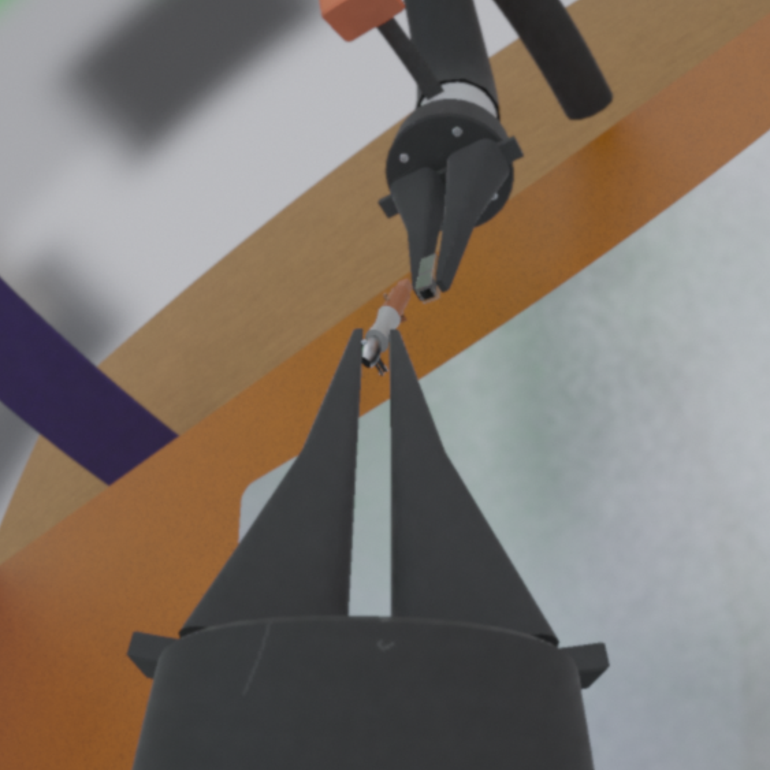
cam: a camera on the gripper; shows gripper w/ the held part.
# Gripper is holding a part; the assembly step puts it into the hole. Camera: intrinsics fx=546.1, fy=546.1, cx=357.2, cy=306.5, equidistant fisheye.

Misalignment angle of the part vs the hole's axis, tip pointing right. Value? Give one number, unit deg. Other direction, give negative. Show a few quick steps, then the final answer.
Tip at (405, 284)
50 mm back along its center line: (368, 357)
If it were straight, that would be at (383, 375)
The difference has a component of 18.4 px left
At about 3.26 px/mm, that's 18.4 / 3.26 = 5.6 mm
Its tail end leans asin(5.6 / 50) = 6° that way, so its tip points right
Answer: 6
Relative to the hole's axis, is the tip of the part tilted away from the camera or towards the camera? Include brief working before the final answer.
Tip at (405, 284)
50 mm back along its center line: (368, 357)
If it were straight, that would be at (383, 375)
The difference has a component of 12.1 px towards the camera
At about 2.33 px/mm, that's 12.1 / 2.33 = 5.2 mm
Its tail end leans asin(5.2 / 50) = 6° that way, so its tip points away from the camera
Answer: Away
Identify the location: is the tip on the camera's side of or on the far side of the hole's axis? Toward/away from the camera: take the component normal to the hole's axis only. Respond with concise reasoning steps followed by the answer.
Tip at (405, 284), hole at (427, 294)
Gap along the axis ≈ 0.5 mm
Pushed straight in, it lands at (406, 283)
Its miss has a component of 6.3 px towards the camera
Scale that way ≈ 2.13 px/mm
Offset = 6.3 / 2.13 = 3.0 mm
Answer: Camera's side
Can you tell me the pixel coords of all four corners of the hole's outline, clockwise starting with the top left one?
(418, 291), (429, 287), (435, 296), (424, 300)
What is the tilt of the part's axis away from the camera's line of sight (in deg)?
30
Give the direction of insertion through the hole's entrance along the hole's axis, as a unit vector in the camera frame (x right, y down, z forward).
[0.21, -0.59, 0.78]
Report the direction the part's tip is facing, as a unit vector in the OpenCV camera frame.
[0.30, -0.48, 0.82]
